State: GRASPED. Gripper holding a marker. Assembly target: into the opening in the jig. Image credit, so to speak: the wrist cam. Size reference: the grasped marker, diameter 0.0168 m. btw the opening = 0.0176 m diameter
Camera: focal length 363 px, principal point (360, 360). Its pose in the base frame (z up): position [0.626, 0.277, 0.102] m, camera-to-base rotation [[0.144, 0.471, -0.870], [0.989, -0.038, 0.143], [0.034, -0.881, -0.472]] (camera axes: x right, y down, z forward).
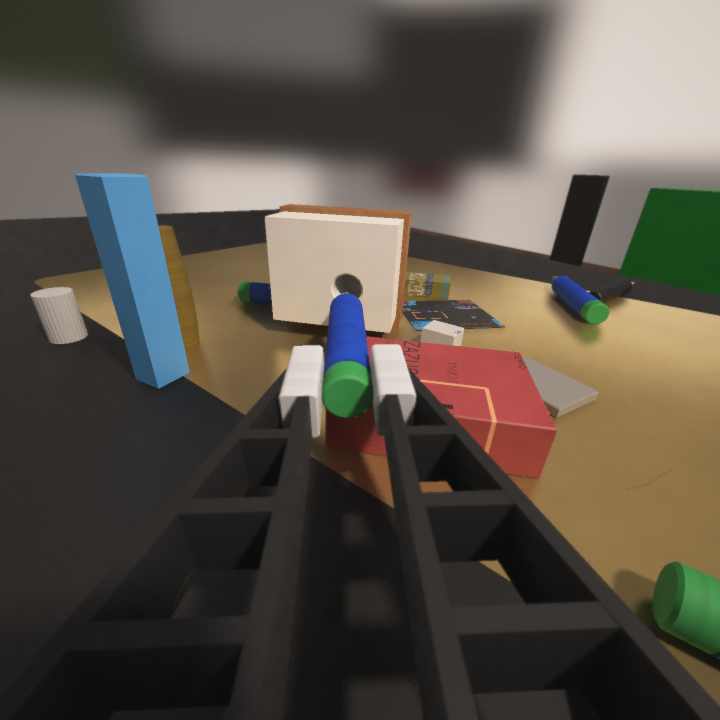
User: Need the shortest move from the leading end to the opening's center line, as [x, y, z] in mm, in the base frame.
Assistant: [-0.5, -1.3, -0.5]
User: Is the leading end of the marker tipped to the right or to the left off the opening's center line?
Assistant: Left
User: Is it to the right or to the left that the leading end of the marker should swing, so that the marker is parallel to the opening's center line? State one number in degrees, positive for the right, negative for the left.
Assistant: 14
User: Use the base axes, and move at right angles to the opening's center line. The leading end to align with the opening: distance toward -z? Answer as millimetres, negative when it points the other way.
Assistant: 0.5
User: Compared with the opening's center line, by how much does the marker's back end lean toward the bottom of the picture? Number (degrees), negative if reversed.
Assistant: 1
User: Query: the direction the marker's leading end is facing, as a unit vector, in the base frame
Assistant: [-0.99, 0.11, 0.00]
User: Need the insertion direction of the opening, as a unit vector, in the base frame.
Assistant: [-0.94, 0.35, 0.00]
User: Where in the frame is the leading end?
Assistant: (346, 292)
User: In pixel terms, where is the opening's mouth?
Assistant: (346, 289)
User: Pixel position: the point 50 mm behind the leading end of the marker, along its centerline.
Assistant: (346, 326)
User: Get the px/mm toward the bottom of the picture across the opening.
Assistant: 1.6
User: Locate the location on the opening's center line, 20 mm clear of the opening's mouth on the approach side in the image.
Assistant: (338, 300)
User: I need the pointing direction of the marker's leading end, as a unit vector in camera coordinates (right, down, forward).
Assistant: [-0.04, -0.48, 0.88]
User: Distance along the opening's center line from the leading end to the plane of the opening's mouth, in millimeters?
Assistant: 7.5 mm
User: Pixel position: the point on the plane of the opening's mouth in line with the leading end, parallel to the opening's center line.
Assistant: (349, 289)
